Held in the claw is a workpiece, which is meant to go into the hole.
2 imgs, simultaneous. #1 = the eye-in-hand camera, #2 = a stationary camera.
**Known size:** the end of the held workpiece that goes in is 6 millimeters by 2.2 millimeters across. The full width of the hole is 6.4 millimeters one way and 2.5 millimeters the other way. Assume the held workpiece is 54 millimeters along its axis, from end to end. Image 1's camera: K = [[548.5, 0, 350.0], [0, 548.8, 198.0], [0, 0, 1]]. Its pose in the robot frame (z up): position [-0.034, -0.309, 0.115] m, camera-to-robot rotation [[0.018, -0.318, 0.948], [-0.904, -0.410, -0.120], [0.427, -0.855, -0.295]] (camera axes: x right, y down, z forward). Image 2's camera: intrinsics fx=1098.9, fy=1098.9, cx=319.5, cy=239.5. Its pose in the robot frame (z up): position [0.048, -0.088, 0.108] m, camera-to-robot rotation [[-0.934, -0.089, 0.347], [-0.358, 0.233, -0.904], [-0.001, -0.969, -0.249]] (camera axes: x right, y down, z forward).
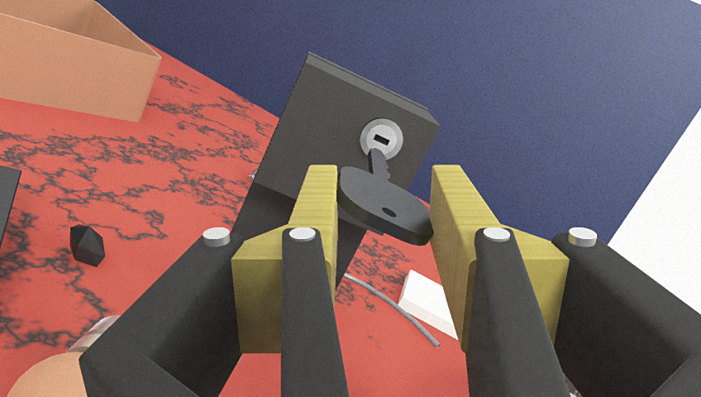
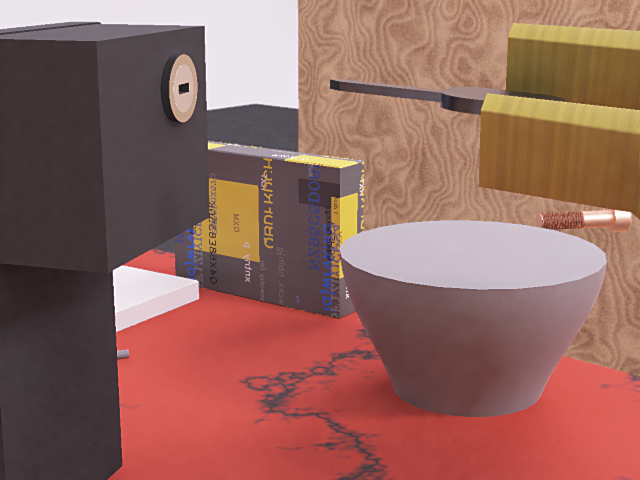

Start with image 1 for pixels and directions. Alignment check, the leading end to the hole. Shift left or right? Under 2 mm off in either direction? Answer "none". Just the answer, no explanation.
Right
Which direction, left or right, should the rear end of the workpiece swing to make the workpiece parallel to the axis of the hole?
Right
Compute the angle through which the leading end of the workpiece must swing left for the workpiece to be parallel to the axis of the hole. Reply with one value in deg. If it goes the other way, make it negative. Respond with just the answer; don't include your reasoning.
+1.9
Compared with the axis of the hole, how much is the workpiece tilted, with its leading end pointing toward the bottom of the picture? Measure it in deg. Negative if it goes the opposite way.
-3.7
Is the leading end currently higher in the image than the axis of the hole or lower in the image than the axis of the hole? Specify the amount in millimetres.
Higher, 6.1 mm
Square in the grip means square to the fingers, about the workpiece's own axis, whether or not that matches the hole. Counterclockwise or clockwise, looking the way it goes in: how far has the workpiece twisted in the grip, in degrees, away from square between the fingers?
clockwise, 26.7 degrees
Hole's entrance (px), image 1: [381, 139]
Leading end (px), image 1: [377, 152]
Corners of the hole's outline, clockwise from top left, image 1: [375, 133], [390, 140], [387, 145], [373, 139]
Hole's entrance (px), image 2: [183, 88]
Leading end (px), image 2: [331, 83]
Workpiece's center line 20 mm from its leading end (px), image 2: [413, 92]
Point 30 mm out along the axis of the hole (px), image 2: [295, 92]
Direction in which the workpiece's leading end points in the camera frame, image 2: [-0.95, -0.15, 0.28]
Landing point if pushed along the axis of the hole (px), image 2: [170, 78]
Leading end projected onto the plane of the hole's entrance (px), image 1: [368, 124]
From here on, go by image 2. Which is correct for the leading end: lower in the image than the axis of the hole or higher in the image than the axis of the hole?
Higher
